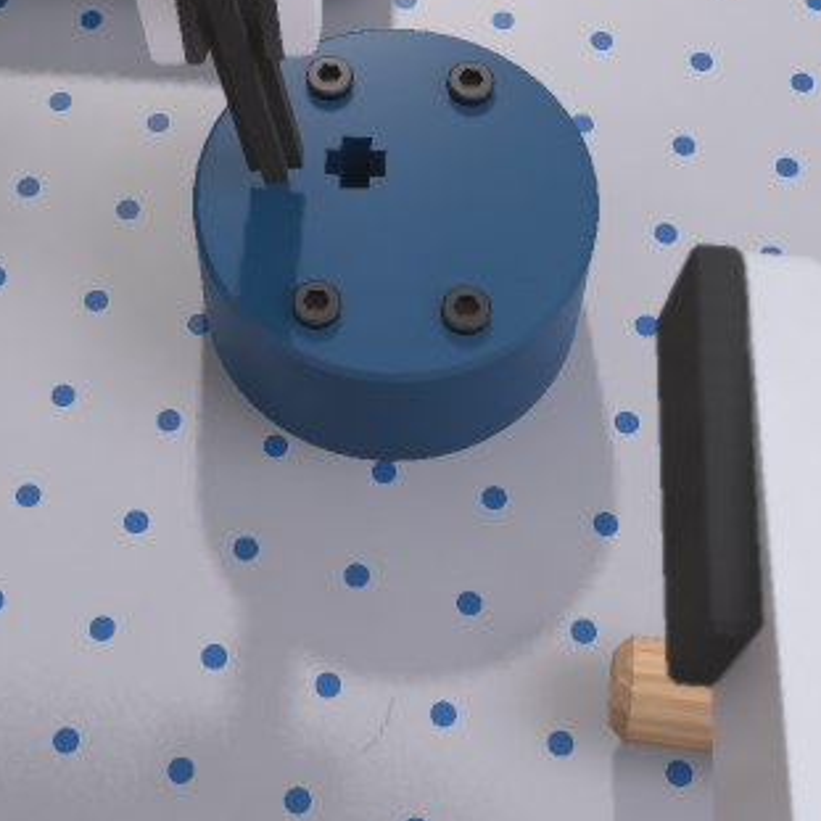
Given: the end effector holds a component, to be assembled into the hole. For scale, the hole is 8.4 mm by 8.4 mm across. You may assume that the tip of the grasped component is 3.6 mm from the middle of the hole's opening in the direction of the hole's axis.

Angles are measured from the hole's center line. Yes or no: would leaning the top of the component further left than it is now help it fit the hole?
no
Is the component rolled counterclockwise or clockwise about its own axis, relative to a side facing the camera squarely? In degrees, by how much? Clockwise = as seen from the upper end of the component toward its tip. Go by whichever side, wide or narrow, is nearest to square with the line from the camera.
clockwise, 16.0°
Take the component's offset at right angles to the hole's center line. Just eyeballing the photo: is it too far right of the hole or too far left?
It's too far left.
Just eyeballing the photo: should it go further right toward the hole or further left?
It should go further right.
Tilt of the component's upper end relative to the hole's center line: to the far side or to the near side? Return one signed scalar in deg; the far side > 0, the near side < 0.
0.3
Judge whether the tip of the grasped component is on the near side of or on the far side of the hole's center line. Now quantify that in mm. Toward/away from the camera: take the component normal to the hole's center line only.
near side, 1 mm
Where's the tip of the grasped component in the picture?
(276, 160)
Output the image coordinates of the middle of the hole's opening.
(355, 162)
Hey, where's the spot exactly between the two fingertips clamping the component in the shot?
(238, 50)
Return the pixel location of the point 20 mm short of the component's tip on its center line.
(252, 81)
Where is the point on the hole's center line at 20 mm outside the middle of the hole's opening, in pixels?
(356, 84)
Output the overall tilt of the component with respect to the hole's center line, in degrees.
7.3°
